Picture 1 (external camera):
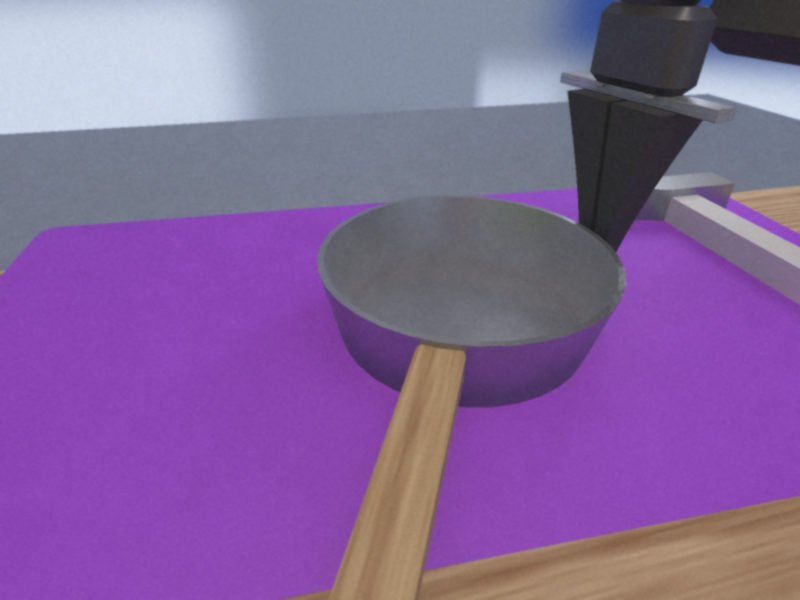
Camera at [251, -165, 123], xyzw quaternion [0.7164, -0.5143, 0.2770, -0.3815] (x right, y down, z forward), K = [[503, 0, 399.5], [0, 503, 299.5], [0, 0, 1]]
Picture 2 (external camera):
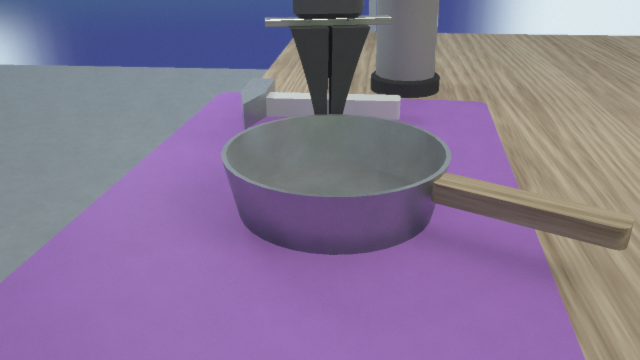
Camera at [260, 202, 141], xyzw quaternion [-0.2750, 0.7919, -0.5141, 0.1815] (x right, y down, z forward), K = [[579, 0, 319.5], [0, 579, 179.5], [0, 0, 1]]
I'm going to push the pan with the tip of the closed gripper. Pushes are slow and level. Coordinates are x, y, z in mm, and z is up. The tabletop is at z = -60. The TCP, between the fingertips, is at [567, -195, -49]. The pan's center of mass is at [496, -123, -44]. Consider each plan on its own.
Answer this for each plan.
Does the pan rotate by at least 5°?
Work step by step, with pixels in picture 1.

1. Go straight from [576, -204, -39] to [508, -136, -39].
Center of mass: [461, 305]
Path: [608, 257] to [488, 290]
Looking along the push, its line passes 1 mm left of the center of mass.
That leaves almost no lever to turn it.
Answer: No

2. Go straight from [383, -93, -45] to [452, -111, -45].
Center of mass: [461, 305]
Path: [336, 434] to [421, 347]
The line of the push goes through the center of mass.
That leaves almost no lever to turn it.
Answer: No

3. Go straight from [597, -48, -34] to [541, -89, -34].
Center of mass: [461, 305]
Path: [396, 206] to [428, 246]
The line of the push goes through the center of mass.
That leaves almost no lever to turn it.
Answer: No
